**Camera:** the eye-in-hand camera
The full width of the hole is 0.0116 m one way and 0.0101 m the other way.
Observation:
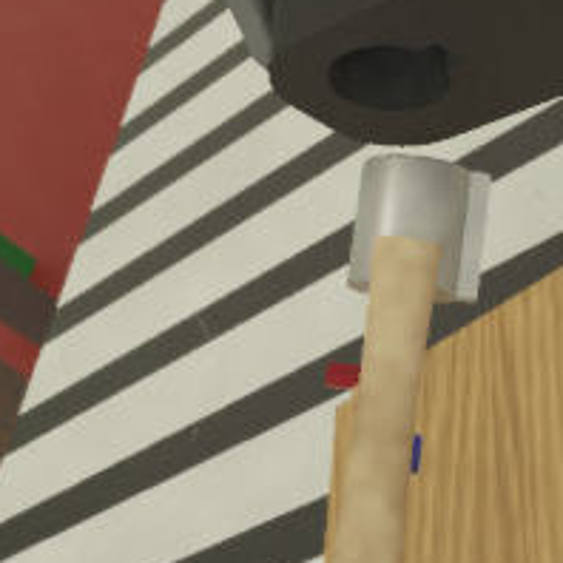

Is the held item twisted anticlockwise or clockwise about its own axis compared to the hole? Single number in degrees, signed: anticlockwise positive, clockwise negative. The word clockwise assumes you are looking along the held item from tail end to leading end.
-44
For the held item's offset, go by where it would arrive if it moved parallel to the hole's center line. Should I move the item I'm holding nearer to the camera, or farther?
I should move it nearer.
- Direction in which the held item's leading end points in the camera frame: [0.13, -0.98, 0.13]
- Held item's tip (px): (417, 168)
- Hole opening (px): (388, 79)
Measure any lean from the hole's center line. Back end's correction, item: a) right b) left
a
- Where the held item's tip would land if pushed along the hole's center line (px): (422, 101)
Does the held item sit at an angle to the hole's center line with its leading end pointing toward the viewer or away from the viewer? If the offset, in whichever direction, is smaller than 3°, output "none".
Toward
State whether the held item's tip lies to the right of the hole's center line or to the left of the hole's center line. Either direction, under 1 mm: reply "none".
Right
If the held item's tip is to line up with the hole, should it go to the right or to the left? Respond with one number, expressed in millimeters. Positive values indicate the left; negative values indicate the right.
2.9
